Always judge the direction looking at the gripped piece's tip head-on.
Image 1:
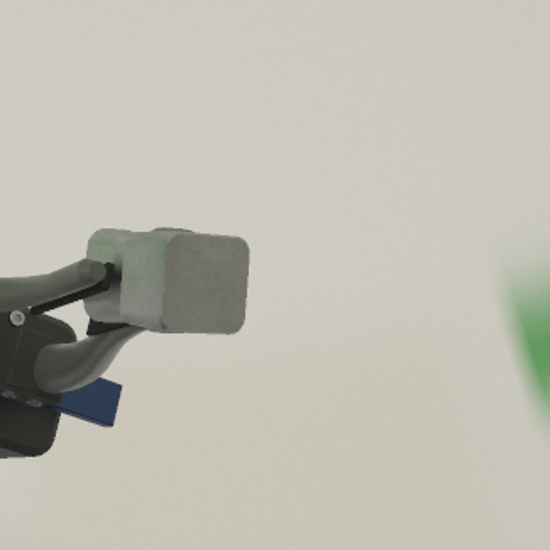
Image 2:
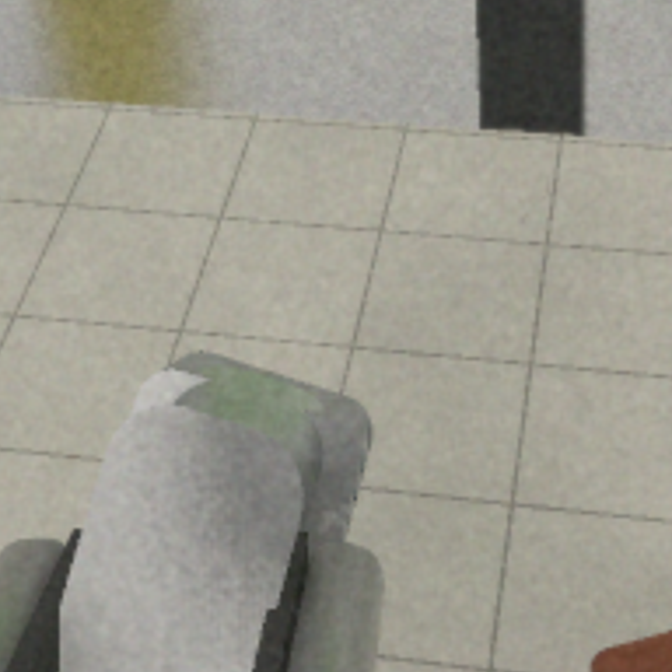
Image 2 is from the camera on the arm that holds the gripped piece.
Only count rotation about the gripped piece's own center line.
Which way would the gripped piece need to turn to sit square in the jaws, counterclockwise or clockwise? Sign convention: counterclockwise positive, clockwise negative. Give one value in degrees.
-17
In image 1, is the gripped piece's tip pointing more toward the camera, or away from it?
toward
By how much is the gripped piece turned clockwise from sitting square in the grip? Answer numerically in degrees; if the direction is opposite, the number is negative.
-17
